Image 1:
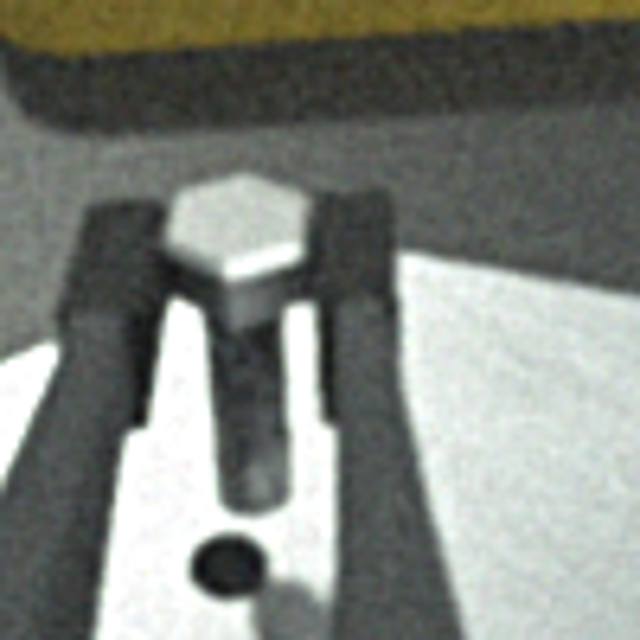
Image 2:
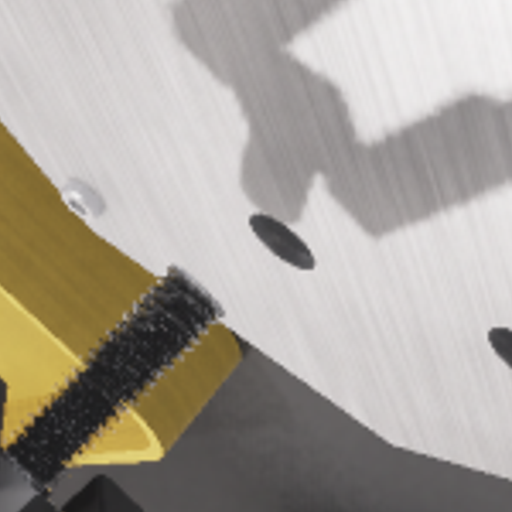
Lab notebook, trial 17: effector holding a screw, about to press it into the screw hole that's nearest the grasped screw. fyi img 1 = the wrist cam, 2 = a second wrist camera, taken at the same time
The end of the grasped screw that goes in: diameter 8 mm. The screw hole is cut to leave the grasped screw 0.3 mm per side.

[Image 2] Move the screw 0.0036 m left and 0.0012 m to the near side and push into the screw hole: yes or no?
No. That move goes the wrong way. Swing the screw's back end 4 degrees right and 12 degrees to the near side, pivoting on its tip. Move the screw 0.0036 m right and 0.0012 m to the near side. Then guide it straight in.
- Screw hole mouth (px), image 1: (228, 565)
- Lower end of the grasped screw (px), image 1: (254, 494)
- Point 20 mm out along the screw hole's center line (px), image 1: (211, 449)
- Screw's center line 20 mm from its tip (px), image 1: (244, 332)
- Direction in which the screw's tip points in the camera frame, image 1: [-0.01, 0.83, 0.55]
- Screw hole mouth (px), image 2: (282, 242)
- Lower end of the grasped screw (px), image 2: (199, 288)
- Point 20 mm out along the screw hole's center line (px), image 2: (164, 385)
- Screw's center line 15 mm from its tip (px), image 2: (98, 392)
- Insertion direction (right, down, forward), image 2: [0.61, -0.73, 0.31]
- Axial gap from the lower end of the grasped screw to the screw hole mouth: 0.0093 m
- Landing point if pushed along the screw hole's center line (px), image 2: (253, 223)
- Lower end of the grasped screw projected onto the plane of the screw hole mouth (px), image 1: (260, 546)

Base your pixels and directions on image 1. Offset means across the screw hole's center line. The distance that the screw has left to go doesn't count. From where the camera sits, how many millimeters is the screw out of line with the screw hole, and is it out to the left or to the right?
3.3 mm, to the right
